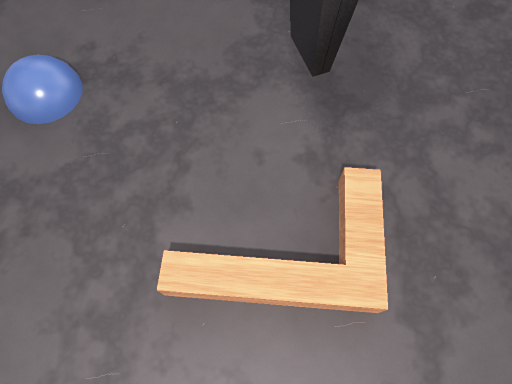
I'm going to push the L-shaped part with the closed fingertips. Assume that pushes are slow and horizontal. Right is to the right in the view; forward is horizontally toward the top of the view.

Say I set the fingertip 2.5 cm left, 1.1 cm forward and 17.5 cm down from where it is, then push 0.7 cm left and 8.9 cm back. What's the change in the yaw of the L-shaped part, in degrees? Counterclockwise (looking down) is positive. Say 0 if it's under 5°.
39
